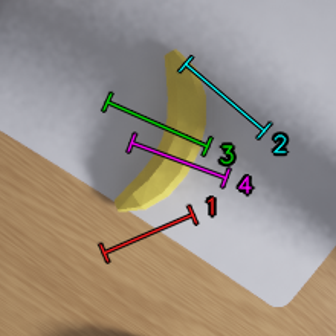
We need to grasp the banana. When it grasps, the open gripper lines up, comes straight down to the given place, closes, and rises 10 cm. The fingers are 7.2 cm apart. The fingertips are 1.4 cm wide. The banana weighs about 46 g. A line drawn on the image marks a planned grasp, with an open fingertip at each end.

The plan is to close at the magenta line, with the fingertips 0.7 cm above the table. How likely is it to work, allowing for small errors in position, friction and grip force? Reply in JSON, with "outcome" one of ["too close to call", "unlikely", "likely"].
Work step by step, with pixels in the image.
Open fingertips: (131, 142) and (225, 177)
Way in: clear.
The fingers overlap it by 1.7 cm from their tips.
Width at the pads: 2.7 cm
Once gripped, the pads press on it about 5° from head-on.
Weight: about 46 g
Center of mass: (172, 140), 1.5 cm horizontally from the middle of where it's gripped
The pads can hold that.
Answer: {"outcome": "likely"}
